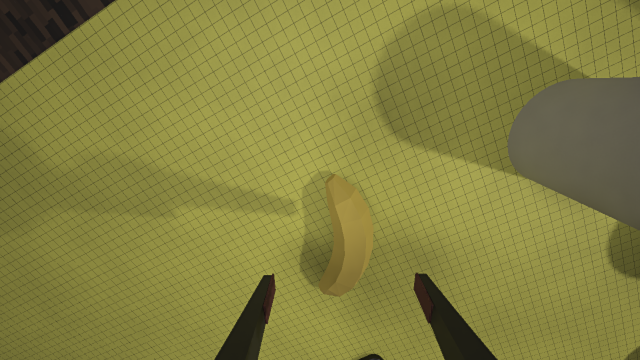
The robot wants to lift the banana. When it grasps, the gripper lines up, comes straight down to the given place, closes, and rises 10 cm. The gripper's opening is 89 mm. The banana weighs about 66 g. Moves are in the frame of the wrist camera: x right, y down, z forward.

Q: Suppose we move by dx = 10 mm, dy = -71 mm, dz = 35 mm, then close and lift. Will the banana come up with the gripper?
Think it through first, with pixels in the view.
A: Open fingertips: (295, 173) and (411, 171)
Their height above the table: 17 mm
Way in: clear.
Between the pads: nothing. They close 7 mm to the side of it.
Answer: No.

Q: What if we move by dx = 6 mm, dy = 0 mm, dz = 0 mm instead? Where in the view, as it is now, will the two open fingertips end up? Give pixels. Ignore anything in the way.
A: (284, 281) and (423, 280)

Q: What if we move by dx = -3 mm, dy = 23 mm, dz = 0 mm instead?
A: (270, 317) and (409, 317)
